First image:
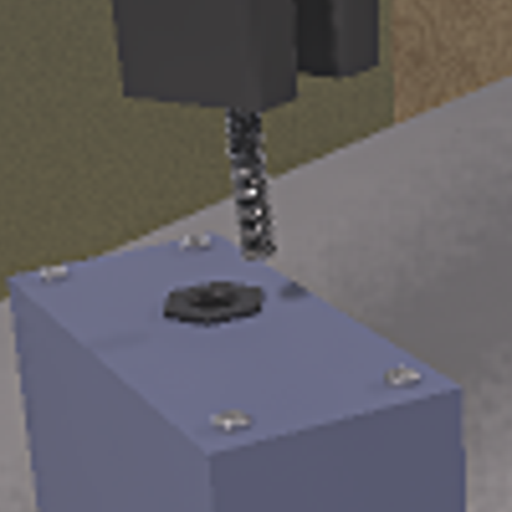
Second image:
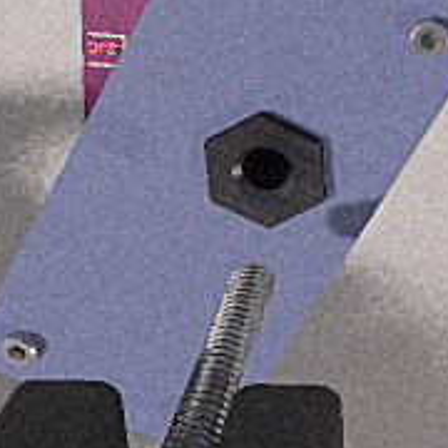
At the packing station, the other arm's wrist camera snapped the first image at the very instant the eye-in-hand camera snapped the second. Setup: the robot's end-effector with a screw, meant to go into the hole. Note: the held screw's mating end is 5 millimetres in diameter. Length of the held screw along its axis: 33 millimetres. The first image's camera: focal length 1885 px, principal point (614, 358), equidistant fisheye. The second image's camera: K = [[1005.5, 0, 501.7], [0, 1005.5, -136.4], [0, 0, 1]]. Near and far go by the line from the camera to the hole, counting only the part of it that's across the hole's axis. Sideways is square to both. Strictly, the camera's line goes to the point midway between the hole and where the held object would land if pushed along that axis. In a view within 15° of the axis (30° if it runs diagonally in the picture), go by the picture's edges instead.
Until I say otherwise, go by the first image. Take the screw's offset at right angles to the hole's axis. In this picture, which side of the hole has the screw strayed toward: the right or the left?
It has strayed toward the right.

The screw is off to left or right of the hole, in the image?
Right

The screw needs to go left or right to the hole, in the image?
Left

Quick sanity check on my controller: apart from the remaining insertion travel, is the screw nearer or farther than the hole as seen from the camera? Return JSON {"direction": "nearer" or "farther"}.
{"direction": "nearer"}

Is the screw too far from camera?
No

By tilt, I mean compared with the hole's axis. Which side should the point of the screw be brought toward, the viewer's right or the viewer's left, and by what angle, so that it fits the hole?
The viewer's left, 3°

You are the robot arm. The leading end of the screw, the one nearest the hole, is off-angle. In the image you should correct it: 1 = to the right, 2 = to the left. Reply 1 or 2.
2

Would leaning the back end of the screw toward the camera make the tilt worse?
No

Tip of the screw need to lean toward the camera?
No
